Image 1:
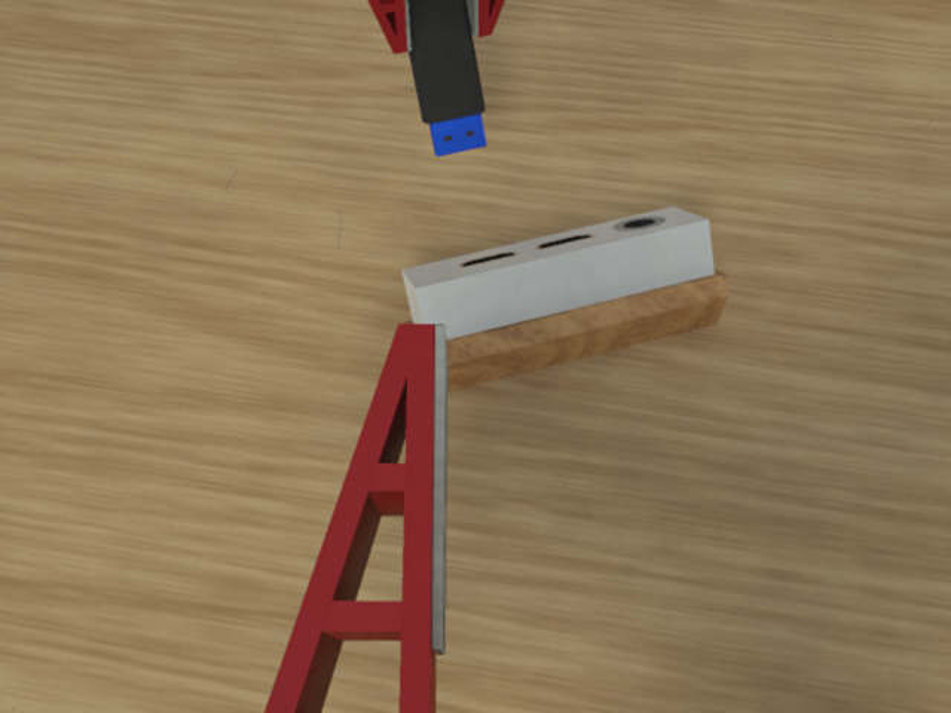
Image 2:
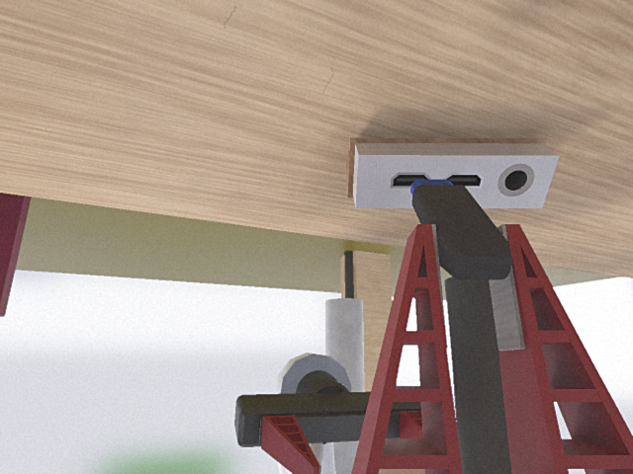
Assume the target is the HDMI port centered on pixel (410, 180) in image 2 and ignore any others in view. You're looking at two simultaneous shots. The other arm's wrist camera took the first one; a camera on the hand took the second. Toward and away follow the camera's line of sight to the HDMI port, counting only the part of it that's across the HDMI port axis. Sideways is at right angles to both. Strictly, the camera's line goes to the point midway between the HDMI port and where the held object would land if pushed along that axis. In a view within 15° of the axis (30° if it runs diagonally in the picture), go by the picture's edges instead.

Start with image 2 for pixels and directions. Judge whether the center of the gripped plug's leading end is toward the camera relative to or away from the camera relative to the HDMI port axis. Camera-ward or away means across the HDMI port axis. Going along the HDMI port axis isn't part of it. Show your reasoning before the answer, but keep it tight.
Image 2: tip at (431, 184), HDMI port at (410, 180)
Image 1: tip at (460, 150), HDMI port at (487, 259)
Let g be the gap along the axis, d the offset away from image 2's camera, and s the offset to the right in image 2
s ≈ 5.7 mm
In image 2 it looks 4.6 mm out along the axis: 0.44 g + 0.9 d - 0.03 s = 4.6
In image 1 it looks 30.1 mm out along the axis: 0.97 g - 0.17 d + 0.16 s = 30.1
Solving: g = 28.6 mm, d = -8.7 mm
=> Toward
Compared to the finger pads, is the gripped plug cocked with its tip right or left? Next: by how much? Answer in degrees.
0°
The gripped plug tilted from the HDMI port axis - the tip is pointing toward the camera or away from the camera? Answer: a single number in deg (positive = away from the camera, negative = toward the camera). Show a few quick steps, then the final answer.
Tip at (431, 184)
30 mm back along its center line: (458, 228)
If it were straight, that would be at (458, 228)
The difference has a component of 0.0 px toward the camera
At about 2.99 px/mm, that's 0.0 / 2.99 = 0.0 mm
Its tail end leans asin(0.0 / 30) = 0° that way
=> 0
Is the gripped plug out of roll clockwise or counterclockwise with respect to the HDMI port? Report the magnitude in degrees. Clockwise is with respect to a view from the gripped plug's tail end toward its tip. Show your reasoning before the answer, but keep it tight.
Across its tip, its midline runs from (410, 184) to (452, 184)
Matched to the HDMI port, that would run from (410, 184) to (452, 184)
So it's rolled about 0°
=> 0°
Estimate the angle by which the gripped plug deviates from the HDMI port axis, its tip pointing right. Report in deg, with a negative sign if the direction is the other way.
0
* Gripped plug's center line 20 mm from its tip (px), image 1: (446, 75)
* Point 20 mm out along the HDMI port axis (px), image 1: (474, 186)
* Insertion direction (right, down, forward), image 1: [0.18, 0.93, 0.32]
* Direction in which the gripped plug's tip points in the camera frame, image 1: [0.18, 0.93, 0.32]
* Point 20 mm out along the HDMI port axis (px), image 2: (421, 201)
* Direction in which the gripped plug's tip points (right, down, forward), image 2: [0.00, -0.52, 0.86]
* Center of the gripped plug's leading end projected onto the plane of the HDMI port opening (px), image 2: (414, 156)
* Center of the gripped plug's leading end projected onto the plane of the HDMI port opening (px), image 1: (479, 252)
